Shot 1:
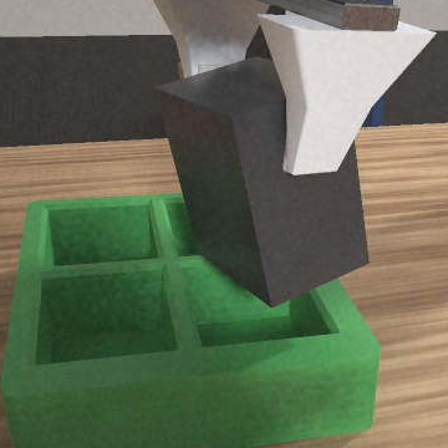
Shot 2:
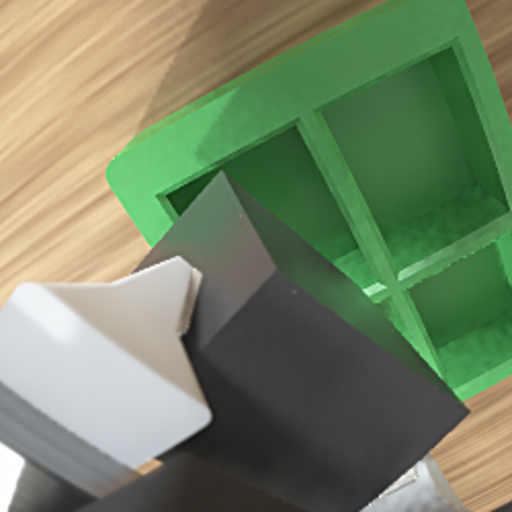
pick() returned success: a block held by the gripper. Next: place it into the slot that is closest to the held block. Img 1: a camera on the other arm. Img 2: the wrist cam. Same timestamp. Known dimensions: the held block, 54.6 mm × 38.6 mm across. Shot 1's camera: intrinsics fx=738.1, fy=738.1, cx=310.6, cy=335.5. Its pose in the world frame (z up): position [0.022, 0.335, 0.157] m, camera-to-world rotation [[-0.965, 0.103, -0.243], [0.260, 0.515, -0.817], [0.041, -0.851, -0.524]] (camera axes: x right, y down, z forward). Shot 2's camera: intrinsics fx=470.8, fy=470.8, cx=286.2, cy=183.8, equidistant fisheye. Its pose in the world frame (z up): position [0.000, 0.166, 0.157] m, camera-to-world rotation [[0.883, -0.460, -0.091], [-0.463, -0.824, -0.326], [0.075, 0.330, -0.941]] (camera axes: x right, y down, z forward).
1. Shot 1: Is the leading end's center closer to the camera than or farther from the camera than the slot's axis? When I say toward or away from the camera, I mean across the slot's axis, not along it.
Farther

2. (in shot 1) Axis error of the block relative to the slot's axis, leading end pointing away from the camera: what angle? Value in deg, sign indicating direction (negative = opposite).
2

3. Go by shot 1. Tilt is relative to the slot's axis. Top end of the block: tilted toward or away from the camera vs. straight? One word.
toward

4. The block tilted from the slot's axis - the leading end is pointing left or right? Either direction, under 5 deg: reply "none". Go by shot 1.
Right

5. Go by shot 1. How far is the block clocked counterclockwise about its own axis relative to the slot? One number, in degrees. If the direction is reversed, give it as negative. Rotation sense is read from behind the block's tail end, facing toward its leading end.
18

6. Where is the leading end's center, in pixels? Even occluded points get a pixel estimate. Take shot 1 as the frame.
[279, 258]

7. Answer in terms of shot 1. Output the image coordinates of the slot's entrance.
[251, 294]

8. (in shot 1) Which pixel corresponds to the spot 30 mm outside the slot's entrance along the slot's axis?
[251, 216]

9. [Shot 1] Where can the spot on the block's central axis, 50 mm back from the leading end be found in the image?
[252, 119]

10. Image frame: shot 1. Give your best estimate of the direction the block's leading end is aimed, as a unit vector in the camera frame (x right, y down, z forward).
[0.15, 0.82, 0.55]

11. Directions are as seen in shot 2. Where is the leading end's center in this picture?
[249, 282]

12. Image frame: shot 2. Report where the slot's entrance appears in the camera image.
[277, 245]

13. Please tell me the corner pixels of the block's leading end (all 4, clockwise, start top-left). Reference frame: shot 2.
[221, 169], [357, 284], [272, 372], [128, 276]

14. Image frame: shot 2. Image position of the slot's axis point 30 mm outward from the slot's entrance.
[284, 300]

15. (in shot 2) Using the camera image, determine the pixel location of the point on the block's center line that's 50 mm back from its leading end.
[297, 395]

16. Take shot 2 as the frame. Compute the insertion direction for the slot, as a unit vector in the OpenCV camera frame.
[-0.07, -0.33, 0.94]

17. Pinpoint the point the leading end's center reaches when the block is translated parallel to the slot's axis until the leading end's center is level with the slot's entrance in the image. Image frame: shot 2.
[248, 259]

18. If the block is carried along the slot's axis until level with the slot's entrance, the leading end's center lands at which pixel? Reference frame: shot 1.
[279, 291]

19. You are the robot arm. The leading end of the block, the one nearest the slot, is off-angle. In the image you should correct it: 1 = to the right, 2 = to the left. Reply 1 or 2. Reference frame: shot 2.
1

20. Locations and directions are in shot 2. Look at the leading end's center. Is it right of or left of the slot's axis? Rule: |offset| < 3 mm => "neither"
Left
